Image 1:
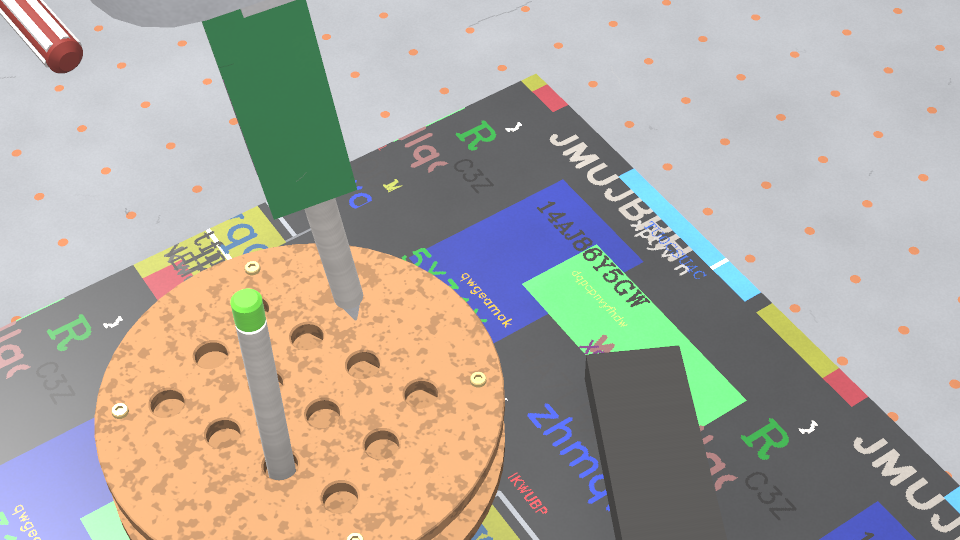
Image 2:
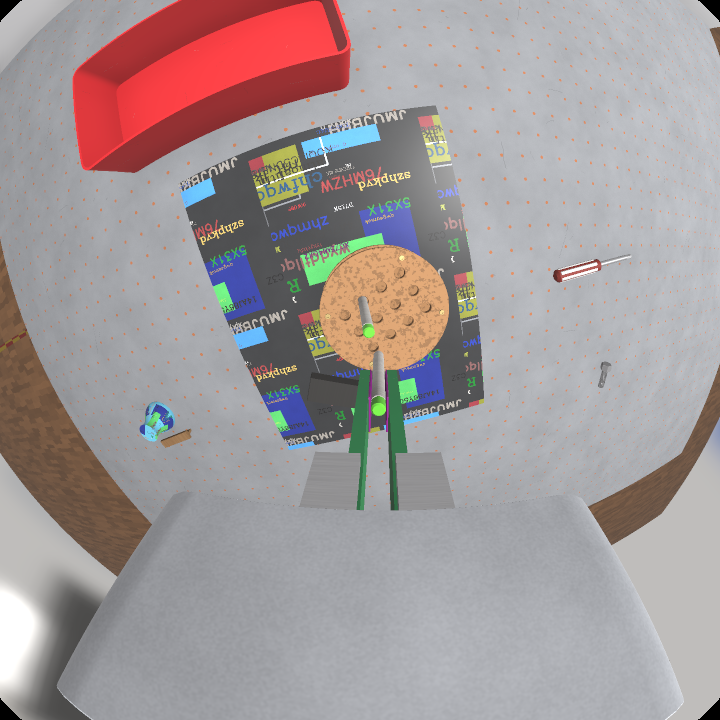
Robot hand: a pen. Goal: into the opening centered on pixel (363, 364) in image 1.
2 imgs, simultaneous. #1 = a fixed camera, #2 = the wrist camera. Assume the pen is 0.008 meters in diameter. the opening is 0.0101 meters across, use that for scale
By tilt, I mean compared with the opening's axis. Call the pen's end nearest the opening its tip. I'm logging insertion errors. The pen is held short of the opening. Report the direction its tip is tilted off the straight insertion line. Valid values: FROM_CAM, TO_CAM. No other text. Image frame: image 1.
FROM_CAM
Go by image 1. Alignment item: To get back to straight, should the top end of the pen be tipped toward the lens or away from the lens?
The top end should be tipped 7° away from the lens.
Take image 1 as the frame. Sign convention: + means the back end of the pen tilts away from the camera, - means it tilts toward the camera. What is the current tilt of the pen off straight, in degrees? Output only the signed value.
-7
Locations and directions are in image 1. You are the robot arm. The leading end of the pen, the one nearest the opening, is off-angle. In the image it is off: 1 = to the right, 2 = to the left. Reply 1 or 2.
1
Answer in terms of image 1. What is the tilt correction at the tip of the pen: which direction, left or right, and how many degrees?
Left, 5°
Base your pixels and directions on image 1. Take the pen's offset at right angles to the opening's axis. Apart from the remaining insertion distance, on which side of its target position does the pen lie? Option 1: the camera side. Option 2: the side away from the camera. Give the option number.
1
